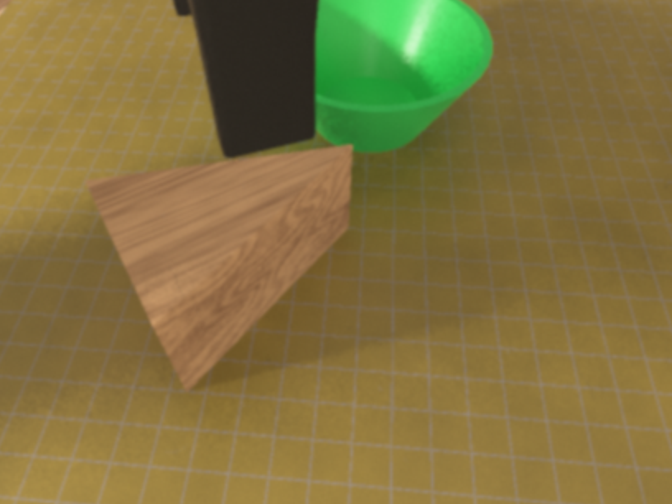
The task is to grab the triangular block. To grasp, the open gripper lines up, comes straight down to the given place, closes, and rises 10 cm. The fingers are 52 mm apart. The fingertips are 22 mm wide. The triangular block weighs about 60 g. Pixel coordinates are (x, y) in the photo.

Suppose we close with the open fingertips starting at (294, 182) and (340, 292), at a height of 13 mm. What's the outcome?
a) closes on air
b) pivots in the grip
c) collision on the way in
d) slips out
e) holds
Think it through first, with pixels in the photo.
Way in: clear.
The fingers overlap it by 30 mm from their tips.
Width at the pads: 18 mm
Once gripped, the pads press on it about 20° from head-on.
Weight: about 60 g
Center of mass: (213, 251), 36 mm horizontally from the middle of where it's gripped
The pads can hold that.
Answer: e
